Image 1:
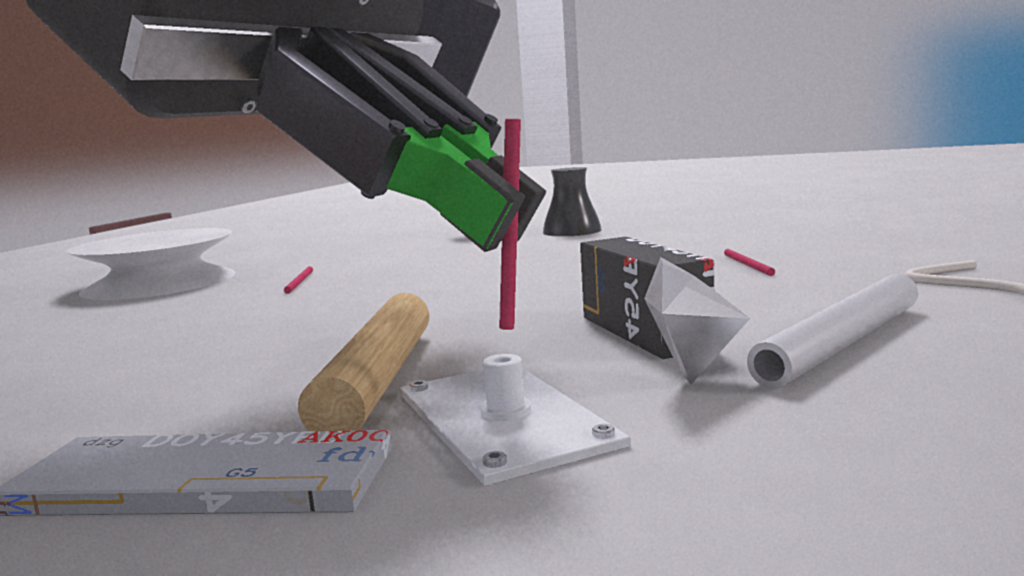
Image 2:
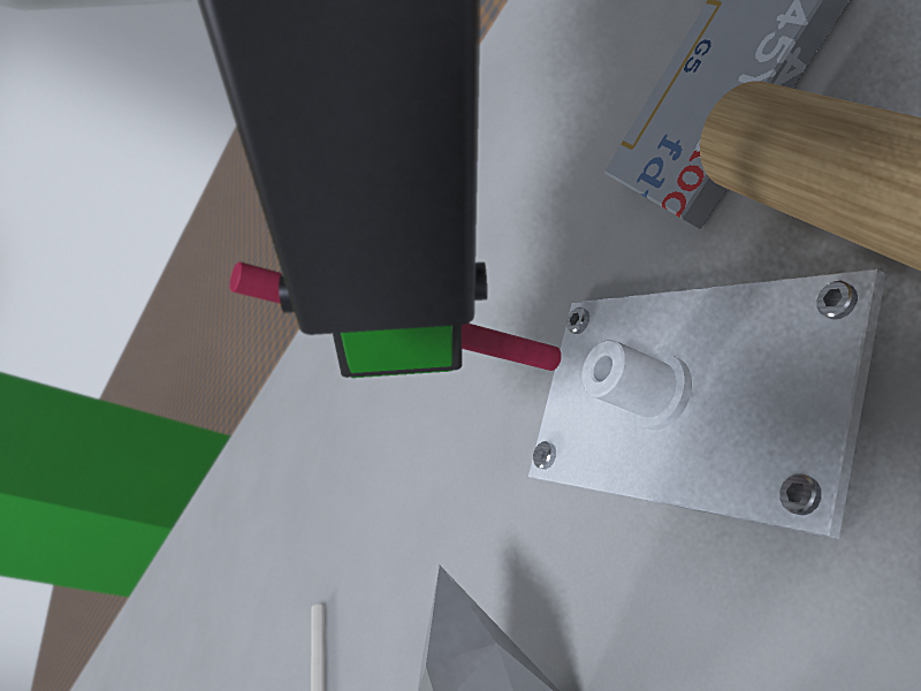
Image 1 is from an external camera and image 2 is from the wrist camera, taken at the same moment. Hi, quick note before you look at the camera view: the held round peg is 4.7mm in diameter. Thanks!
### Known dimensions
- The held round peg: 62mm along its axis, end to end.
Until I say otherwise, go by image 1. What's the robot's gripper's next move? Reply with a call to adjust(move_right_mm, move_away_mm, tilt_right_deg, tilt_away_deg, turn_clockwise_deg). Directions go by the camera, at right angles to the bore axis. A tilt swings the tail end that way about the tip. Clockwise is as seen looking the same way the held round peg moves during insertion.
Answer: adjust(-2.1, 1.3, -6, -3, 0)
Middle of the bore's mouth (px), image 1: (502, 359)
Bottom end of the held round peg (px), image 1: (506, 328)
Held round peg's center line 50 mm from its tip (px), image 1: (511, 161)
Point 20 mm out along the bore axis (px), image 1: (497, 296)
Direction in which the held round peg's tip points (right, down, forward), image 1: [-0.03, 0.99, 0.16]
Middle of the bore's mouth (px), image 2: (601, 367)
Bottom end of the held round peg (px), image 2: (553, 358)
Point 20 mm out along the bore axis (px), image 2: (521, 333)
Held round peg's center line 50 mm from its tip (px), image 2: (309, 295)
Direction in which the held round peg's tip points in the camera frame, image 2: [0.83, 0.20, 0.51]
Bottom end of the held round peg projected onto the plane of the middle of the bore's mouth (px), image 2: (592, 374)
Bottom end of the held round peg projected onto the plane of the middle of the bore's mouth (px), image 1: (509, 360)
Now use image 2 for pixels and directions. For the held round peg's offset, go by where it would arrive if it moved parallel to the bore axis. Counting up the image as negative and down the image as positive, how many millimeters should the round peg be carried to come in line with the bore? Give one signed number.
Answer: -1.9 mm
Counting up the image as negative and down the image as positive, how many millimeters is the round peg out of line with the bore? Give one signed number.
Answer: +1.9 mm
